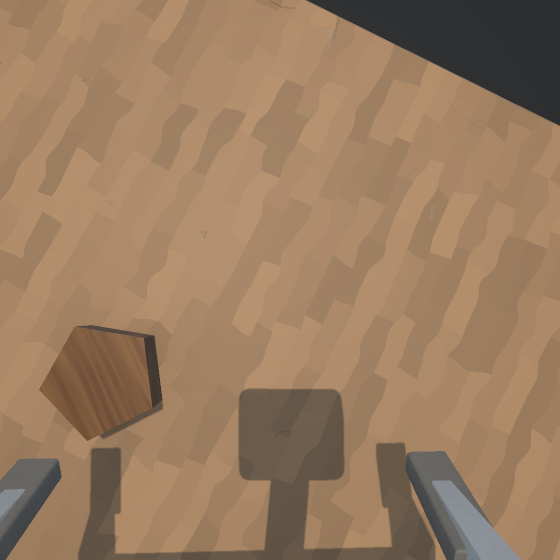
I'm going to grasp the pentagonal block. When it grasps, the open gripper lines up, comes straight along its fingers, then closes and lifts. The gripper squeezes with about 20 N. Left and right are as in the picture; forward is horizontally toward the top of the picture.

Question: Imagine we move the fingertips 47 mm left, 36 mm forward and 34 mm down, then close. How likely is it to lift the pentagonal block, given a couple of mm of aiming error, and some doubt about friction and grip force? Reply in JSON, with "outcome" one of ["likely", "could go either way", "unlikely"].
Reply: {"outcome": "could go either way"}
